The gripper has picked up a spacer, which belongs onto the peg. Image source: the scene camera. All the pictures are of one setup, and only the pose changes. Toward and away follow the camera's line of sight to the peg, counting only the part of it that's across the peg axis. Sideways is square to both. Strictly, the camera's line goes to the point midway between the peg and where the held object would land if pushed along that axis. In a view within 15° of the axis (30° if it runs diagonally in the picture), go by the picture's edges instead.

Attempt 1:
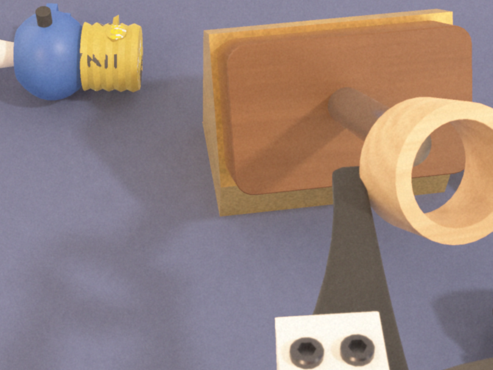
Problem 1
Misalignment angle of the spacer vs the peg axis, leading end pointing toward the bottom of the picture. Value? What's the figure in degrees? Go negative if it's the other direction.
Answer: +5.1

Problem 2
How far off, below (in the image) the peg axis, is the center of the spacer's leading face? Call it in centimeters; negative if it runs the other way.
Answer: 0.0
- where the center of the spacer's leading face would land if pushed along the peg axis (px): (394, 147)

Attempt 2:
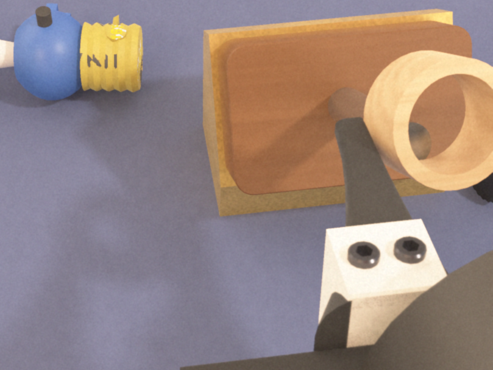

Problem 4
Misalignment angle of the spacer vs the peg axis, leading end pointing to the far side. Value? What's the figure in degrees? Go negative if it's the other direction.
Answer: -5.6
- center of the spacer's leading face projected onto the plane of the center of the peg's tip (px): (419, 112)

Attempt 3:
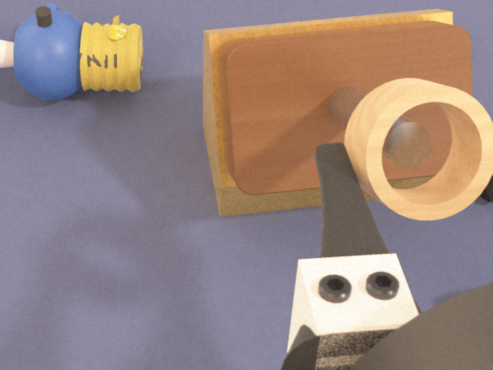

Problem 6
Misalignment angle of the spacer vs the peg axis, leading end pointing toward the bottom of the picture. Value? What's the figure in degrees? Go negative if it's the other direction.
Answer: +2.2

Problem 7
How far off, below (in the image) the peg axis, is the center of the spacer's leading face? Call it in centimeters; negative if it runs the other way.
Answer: -0.2
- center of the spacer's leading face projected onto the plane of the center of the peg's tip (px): (396, 136)

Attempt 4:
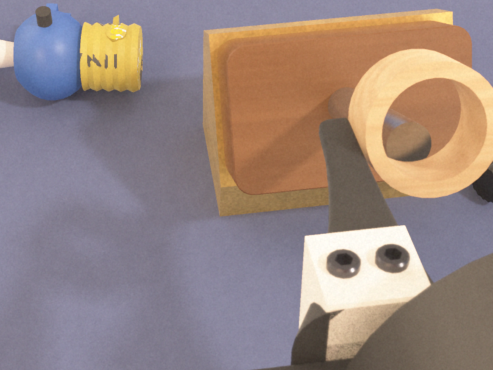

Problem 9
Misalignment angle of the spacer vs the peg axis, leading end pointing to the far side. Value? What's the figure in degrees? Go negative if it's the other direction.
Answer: +0.5

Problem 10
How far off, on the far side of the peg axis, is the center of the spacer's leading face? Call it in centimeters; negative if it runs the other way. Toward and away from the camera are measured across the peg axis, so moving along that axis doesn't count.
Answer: -0.7
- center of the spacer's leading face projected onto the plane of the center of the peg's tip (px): (398, 106)

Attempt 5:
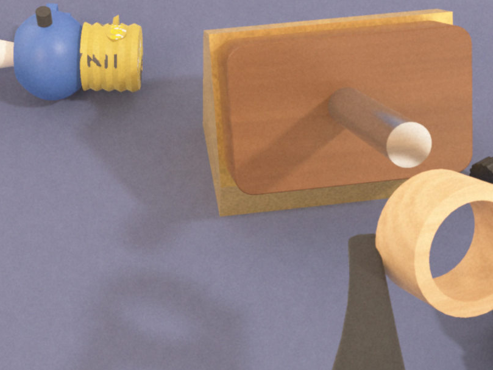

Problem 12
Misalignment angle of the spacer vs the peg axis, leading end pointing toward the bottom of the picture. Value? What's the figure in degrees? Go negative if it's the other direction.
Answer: +1.2

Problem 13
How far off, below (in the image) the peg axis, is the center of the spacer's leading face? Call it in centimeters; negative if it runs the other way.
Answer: +1.7
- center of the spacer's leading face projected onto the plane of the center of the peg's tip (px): (411, 214)

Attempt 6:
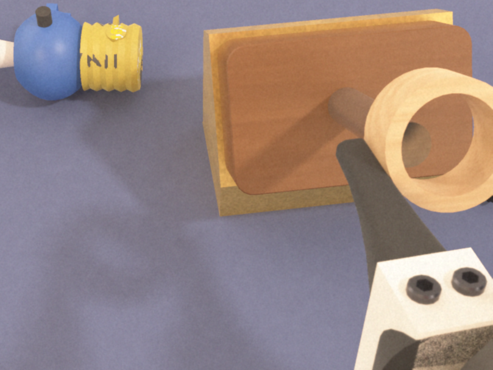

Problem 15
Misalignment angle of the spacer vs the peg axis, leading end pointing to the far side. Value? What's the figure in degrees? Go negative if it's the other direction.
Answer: +0.4
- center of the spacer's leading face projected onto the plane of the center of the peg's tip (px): (414, 125)

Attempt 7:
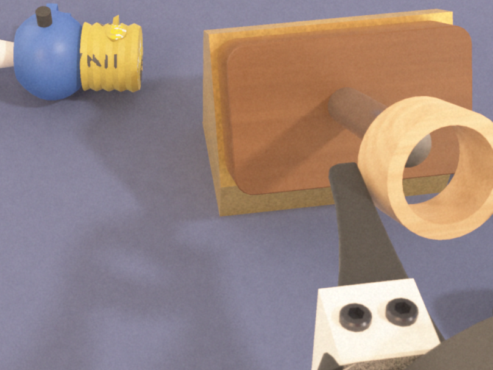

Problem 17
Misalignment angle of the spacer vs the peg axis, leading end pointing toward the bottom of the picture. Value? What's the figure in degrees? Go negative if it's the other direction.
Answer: -1.2

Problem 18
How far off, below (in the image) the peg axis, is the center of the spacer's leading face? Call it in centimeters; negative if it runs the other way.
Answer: +0.2
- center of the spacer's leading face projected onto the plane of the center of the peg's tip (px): (409, 154)

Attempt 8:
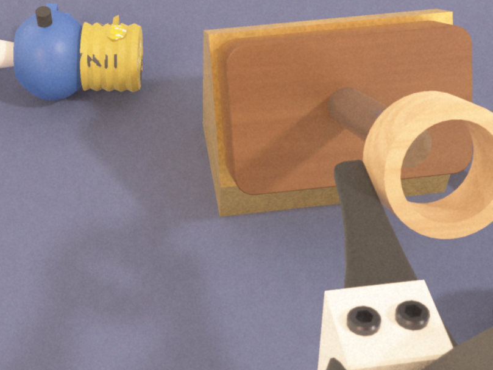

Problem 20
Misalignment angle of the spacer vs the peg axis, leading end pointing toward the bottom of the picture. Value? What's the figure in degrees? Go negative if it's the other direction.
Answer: 0.0

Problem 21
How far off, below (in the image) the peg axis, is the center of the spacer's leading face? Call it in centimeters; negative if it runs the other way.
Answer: 0.0
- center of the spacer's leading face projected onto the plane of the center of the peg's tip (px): (409, 145)
